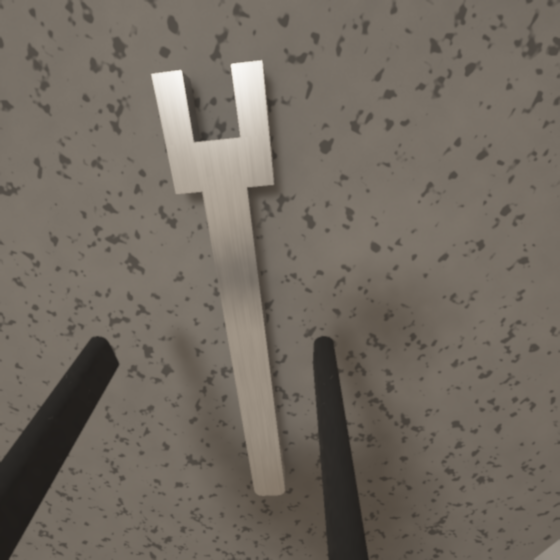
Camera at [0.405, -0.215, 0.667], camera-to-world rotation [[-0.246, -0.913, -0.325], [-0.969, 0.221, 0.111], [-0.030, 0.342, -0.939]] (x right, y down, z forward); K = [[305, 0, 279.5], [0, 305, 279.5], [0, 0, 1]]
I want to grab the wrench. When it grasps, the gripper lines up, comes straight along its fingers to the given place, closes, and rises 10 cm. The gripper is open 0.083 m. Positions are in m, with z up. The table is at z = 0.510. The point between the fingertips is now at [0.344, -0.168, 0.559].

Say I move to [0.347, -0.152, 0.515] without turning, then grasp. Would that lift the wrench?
Yes.

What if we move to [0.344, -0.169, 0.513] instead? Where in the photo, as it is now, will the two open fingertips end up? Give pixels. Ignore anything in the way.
[160, 305] and [308, 304]

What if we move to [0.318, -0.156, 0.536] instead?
[138, 372] and [298, 372]
